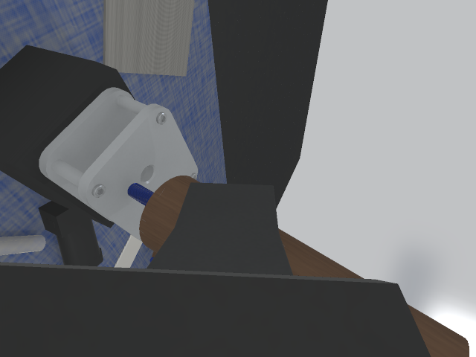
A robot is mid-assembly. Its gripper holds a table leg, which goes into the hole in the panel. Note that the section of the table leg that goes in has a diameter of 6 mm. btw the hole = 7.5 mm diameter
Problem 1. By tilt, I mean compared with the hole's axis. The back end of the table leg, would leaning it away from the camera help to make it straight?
Yes

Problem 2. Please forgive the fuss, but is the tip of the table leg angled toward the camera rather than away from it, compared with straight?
No

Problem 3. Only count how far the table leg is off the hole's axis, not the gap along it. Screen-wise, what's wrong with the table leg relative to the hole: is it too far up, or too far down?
It's too far down on the screen.

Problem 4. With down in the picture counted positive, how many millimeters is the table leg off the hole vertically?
8.2 mm

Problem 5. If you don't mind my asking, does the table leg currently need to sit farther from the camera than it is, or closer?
farther

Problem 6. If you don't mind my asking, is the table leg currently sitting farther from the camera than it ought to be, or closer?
closer
